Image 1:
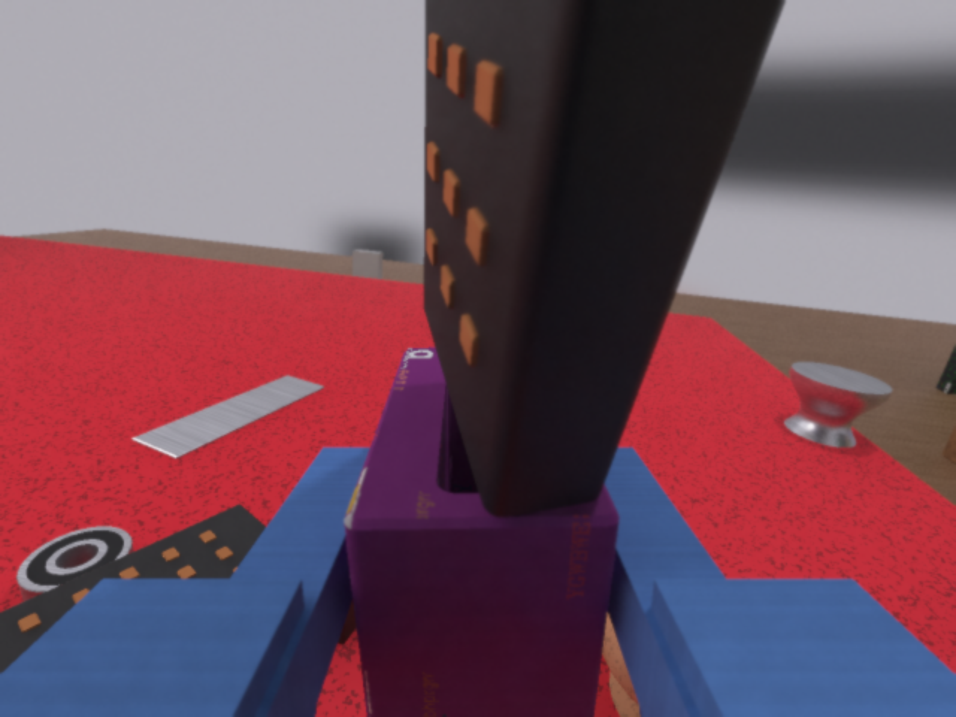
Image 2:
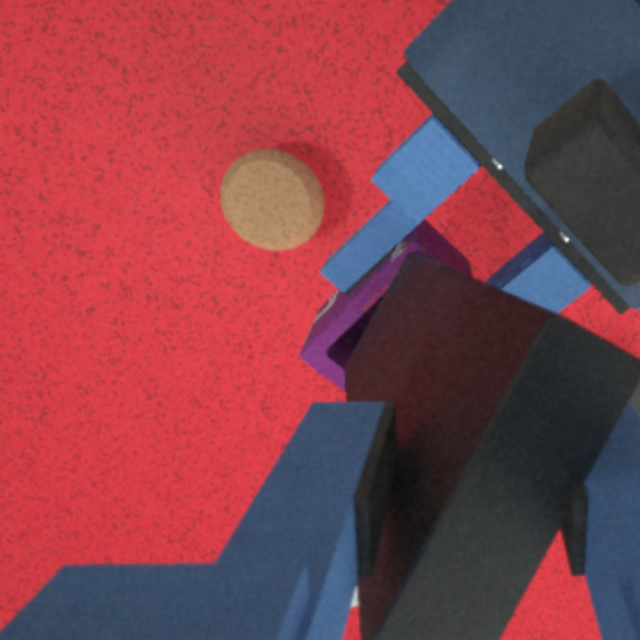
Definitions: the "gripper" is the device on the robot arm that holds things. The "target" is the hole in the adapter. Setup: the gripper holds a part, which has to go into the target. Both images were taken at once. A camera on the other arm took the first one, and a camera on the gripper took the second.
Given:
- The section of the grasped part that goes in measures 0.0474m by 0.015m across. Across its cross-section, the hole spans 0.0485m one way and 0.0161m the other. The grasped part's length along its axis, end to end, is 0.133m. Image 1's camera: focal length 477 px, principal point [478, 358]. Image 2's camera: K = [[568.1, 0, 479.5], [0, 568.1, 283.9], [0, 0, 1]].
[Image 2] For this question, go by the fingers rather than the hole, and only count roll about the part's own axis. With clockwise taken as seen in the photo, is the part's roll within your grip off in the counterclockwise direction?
No
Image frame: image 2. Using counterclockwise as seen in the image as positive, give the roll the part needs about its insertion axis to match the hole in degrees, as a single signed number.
-13
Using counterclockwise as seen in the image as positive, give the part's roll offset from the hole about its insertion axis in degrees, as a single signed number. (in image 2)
13
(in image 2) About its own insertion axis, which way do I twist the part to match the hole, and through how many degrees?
Clockwise, through 13 degrees.
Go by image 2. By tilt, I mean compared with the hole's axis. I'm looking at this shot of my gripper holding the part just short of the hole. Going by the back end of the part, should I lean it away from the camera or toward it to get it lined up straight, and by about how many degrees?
Away from the camera, 17°
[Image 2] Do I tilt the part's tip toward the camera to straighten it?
Yes.
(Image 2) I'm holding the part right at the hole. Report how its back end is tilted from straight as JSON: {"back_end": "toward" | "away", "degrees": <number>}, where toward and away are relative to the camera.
{"back_end": "toward", "degrees": 17}
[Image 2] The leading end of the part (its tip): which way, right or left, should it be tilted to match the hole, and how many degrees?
Right, 7°
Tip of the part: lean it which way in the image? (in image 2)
Right
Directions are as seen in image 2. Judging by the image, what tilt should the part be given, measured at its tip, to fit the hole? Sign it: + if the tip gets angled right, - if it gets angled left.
7°
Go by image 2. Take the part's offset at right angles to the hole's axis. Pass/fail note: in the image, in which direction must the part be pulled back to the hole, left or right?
Left
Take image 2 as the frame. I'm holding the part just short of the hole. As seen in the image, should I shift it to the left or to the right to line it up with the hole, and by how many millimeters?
To the left, 3.3 mm
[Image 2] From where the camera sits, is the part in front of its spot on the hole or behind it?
in front
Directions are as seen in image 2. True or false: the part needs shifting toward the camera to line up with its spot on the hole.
False
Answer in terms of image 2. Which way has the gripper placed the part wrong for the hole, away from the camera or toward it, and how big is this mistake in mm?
Toward the camera, 5.0 mm.
